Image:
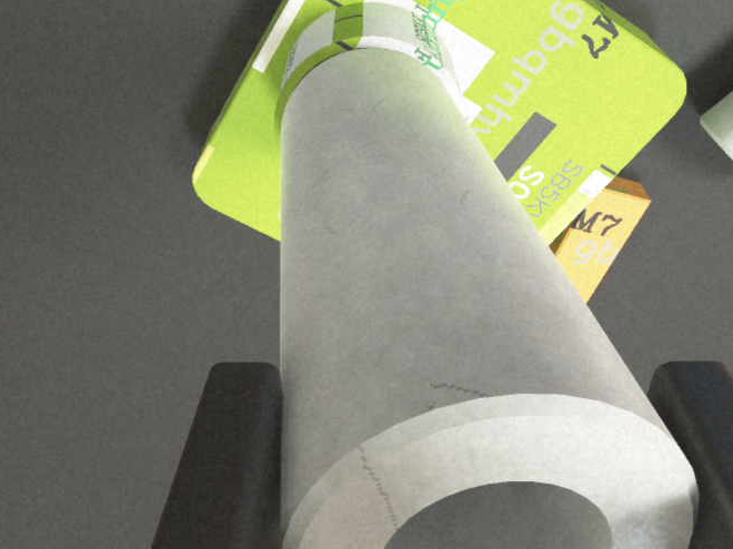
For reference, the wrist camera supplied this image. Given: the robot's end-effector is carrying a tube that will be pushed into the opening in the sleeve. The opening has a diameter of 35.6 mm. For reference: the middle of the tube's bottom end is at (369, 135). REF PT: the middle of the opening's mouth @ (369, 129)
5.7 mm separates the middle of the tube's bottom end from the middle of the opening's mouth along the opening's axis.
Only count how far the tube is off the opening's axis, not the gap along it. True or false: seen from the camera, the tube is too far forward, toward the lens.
True
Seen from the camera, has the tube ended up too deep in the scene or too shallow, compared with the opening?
Too shallow
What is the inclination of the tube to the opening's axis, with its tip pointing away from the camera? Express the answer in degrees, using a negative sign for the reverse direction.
5
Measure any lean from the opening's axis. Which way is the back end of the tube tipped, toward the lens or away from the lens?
Toward the lens
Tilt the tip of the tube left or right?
Right
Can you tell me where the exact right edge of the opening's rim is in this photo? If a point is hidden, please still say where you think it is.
(455, 128)
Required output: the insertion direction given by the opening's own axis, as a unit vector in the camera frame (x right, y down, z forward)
[0.02, -0.56, 0.83]
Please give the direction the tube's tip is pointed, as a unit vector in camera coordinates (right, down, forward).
[-0.09, -0.48, 0.87]
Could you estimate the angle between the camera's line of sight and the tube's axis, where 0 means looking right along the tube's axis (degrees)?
23°
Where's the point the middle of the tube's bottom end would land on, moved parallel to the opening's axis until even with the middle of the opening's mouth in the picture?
(368, 122)
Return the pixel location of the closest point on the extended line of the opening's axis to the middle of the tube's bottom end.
(369, 142)
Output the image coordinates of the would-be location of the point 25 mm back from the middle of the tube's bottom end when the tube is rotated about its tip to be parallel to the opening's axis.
(369, 203)
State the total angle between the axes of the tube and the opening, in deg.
8°
